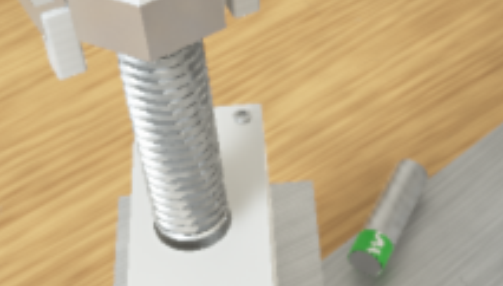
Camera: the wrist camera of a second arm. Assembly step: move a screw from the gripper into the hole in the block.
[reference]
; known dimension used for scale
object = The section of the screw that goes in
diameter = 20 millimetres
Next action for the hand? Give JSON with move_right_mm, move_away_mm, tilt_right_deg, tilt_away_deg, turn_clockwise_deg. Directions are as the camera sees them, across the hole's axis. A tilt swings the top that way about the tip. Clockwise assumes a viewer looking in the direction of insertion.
{"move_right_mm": 0.0, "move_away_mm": 0.0, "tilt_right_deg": 0, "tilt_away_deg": 0, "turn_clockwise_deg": 0}
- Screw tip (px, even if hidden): [191, 213]
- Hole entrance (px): [192, 221]
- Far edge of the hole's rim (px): [187, 193]
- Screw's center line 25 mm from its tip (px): [178, 145]
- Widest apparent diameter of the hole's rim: 79 px
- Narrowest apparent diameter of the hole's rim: 58 px
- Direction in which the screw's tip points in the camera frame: [0.05, 0.66, 0.75]
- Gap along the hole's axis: 3.2 mm
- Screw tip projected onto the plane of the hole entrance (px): [192, 221]
